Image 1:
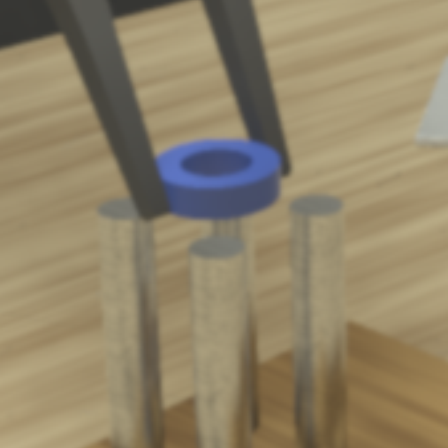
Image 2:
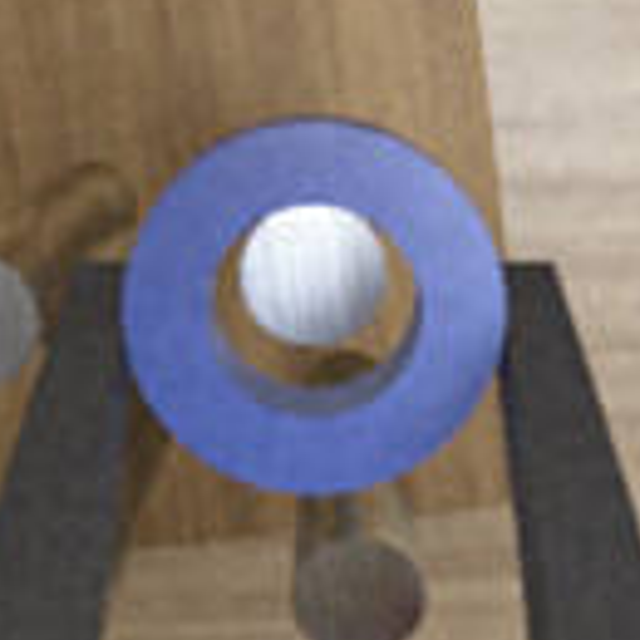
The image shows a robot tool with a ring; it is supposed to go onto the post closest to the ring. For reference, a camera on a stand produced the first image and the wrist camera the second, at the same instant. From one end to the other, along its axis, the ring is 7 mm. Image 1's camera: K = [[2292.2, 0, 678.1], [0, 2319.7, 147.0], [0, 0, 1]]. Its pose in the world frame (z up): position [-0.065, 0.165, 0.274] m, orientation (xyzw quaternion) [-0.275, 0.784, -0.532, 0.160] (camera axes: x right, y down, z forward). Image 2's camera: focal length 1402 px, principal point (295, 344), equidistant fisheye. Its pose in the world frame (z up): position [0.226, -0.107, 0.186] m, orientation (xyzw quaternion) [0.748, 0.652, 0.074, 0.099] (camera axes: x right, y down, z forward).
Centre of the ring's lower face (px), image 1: (218, 195)
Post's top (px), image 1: (217, 247)
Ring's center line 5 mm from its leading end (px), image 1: (216, 171)
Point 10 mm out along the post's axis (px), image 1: (215, 199)
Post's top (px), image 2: (313, 274)
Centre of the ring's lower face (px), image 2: (313, 291)
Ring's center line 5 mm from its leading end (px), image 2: (314, 308)
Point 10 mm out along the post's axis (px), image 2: (313, 303)
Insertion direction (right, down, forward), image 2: [0.02, -0.24, 0.97]
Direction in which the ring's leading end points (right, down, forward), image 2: [0.01, -0.26, 0.97]
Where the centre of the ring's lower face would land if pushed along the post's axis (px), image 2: (314, 259)
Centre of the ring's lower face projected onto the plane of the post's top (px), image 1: (220, 249)
